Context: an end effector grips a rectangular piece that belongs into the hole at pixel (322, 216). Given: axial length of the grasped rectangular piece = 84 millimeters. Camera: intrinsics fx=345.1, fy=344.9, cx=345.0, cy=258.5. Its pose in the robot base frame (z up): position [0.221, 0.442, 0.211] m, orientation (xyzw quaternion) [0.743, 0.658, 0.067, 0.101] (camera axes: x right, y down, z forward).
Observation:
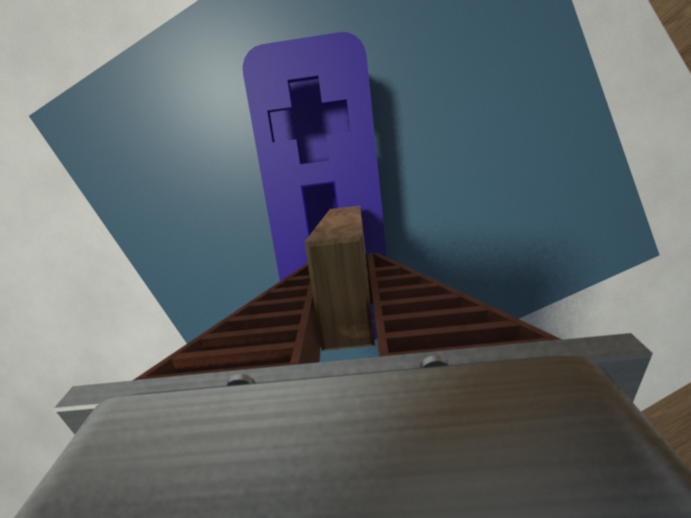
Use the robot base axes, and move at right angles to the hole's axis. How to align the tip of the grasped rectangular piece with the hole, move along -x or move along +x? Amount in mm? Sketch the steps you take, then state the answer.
Move right ≈ -13.7 mm, along [0.12, 0.99, 0.00]
Move toward the bottom of the picture ≈ -9.6 mm, along [0.99, -0.12, 0.00]
x: -13.7 × 0.12 + -9.6 × 0.99 = -11.1 mm
Answer: -x, 11.1 mm
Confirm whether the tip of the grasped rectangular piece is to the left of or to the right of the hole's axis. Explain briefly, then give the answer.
Leading end at (349, 237), hole at (322, 216)
Gap along the axis ≈ 7.8 mm
Pushed straight in, it lands at (349, 234)
Its miss has a component of 26.9 px right
Scale that way ≈ 1.96 px/mm
Offset = 26.9 / 1.96 = 13.7 mm
Answer: Right
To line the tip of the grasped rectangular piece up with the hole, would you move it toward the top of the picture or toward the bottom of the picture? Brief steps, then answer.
Leading end at (349, 237), hole at (322, 216)
Gap along the axis ≈ 7.8 mm
Pushed straight in, it lands at (349, 234)
Its miss has a component of 18.7 px toward the bottom of the picture
Scale that way ≈ 1.95 px/mm
Offset = 18.7 / 1.95 = 9.6 mm
Answer: Up
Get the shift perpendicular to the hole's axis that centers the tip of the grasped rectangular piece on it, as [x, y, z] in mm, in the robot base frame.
[-11.2, -12.4, 0.0]
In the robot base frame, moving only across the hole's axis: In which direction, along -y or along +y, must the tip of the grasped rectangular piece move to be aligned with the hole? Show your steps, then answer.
Move right ≈ -13.7 mm, along [0.12, 0.99, 0.00]
Move toward the bottom of the picture ≈ -9.6 mm, along [0.99, -0.12, 0.00]
y: -13.7 × 0.99 + -9.6 × -0.12 = -12.4 mm
Answer: -y
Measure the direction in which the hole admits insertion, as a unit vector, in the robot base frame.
[0.00, 0.00, -1.00]
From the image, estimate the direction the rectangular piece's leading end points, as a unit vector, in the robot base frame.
[0.00, 0.00, -1.00]
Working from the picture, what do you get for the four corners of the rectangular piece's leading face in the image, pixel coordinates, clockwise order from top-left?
(333, 211), (357, 208), (364, 263), (340, 266)
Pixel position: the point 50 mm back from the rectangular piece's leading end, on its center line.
(345, 263)
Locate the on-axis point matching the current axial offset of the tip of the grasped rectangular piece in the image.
(320, 218)
